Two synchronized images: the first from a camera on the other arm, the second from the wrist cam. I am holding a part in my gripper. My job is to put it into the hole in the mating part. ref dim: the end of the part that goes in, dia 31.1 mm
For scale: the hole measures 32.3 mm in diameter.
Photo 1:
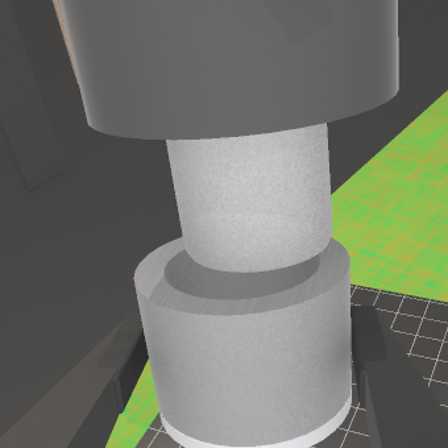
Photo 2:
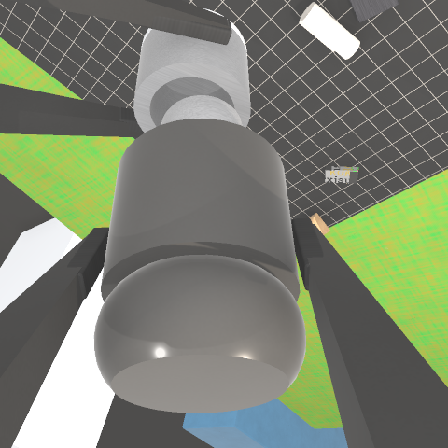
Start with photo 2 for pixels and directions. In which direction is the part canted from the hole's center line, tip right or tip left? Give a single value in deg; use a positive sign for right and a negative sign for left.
-0.6
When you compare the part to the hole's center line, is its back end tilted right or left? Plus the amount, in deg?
right, 0.6°
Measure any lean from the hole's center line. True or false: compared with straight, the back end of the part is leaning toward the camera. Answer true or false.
true
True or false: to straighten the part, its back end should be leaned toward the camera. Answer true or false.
false
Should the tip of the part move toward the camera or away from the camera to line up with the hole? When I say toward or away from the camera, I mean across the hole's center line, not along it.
toward
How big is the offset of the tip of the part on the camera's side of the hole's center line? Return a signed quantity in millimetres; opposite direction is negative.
-5
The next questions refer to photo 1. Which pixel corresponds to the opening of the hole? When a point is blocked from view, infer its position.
(242, 263)
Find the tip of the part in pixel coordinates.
(259, 242)
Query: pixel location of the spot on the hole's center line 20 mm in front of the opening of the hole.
(232, 168)
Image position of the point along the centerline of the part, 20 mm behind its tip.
(248, 147)
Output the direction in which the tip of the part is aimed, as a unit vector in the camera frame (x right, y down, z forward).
[0.09, 0.86, 0.50]
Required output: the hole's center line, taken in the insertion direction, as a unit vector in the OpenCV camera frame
[0.06, 0.86, 0.50]
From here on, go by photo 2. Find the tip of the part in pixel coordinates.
(201, 126)
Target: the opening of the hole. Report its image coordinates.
(192, 112)
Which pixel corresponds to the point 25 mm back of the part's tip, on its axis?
(201, 174)
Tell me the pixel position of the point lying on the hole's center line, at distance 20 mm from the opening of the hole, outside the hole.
(191, 150)
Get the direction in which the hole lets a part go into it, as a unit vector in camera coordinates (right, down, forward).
[-0.01, -0.83, 0.56]
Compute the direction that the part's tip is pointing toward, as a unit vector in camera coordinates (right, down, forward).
[-0.02, -0.81, 0.58]
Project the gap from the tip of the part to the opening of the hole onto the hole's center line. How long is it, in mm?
3 mm
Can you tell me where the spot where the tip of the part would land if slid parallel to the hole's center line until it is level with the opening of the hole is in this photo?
(202, 122)
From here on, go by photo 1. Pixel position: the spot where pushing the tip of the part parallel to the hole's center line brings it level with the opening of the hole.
(260, 253)
